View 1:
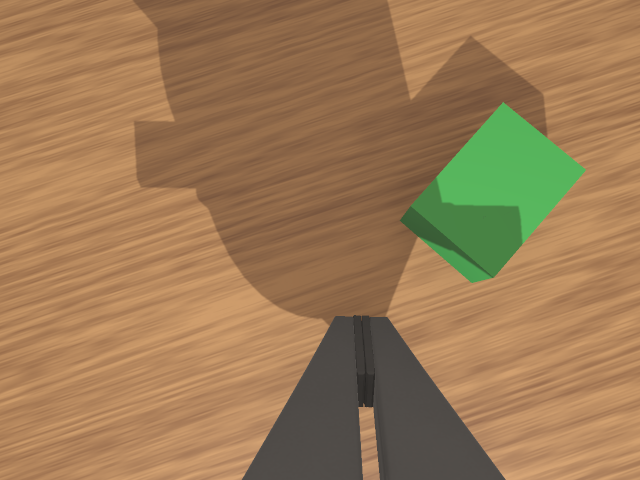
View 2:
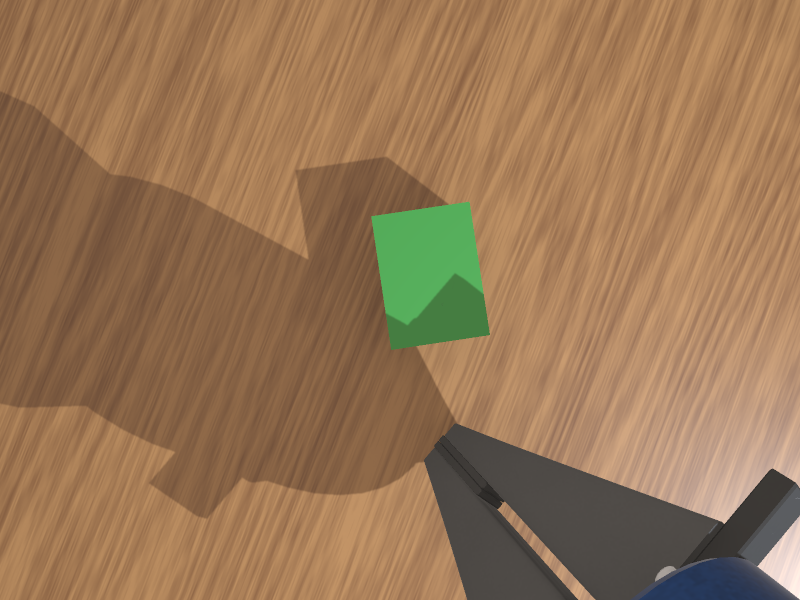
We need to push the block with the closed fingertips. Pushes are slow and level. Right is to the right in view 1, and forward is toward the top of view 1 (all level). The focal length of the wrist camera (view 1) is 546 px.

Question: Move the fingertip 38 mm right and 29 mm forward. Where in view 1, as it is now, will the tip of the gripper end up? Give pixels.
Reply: (484, 234)

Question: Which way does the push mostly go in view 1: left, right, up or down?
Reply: right

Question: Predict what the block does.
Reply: It slides, and turns counterclockwise by about 30° (seen from above).

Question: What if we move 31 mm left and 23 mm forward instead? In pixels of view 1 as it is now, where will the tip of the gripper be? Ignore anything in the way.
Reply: (256, 252)

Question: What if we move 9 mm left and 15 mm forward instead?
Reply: (330, 281)

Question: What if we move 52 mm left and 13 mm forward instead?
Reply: (186, 287)
